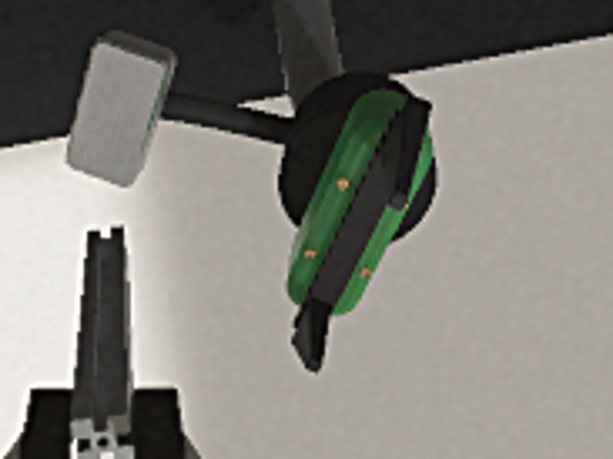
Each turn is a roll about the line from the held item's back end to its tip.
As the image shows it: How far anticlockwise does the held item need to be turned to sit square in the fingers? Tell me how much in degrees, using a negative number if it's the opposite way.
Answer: -9
